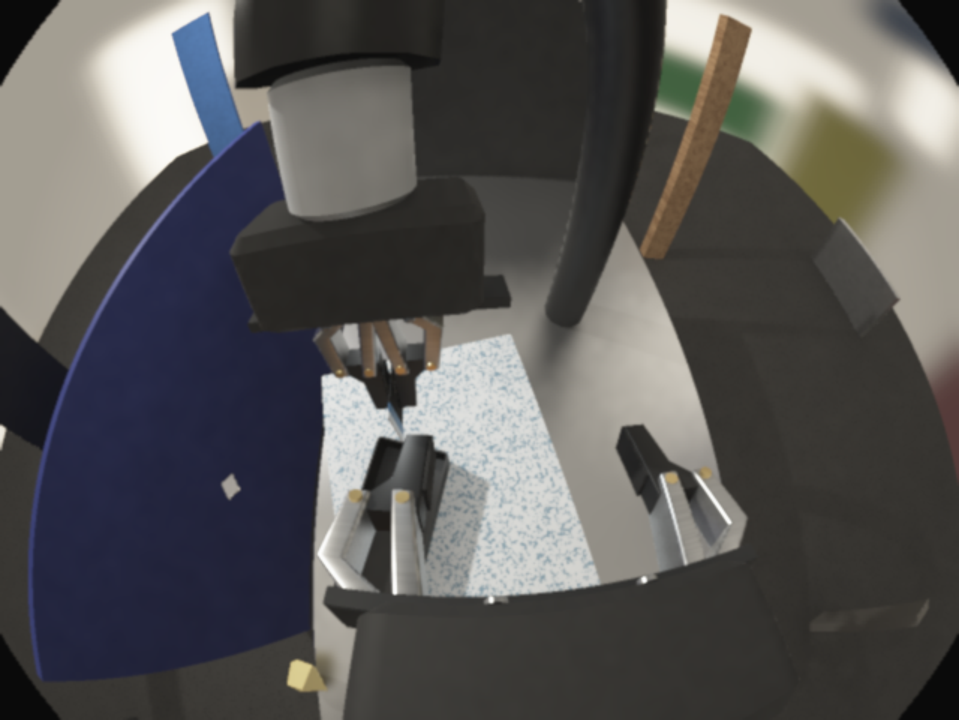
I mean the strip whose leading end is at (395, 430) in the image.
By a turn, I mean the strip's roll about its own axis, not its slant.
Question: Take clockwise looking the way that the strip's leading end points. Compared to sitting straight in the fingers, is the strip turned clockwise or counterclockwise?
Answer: clockwise
